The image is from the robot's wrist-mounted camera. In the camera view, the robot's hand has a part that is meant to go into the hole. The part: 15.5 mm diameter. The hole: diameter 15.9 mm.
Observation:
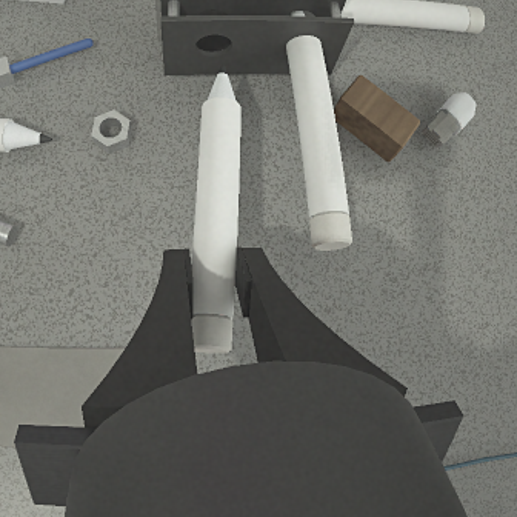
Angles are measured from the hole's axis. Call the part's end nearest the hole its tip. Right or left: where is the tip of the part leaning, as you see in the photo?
right
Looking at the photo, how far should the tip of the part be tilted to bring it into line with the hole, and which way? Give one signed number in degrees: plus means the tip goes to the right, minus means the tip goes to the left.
-5°
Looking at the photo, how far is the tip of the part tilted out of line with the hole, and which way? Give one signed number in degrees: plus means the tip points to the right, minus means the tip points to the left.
5°
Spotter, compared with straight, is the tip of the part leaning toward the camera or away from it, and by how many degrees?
Away from the camera, 4°
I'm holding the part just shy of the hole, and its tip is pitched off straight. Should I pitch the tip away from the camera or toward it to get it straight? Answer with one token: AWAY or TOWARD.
TOWARD
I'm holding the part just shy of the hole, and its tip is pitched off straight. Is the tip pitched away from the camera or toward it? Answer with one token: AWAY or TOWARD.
AWAY
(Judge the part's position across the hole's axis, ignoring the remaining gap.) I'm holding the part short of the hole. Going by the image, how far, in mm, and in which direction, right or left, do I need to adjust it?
3.0 mm, left
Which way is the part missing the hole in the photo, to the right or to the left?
It's missing it to the right.
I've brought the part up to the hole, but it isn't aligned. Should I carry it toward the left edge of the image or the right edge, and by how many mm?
The left edge, 3.0 mm
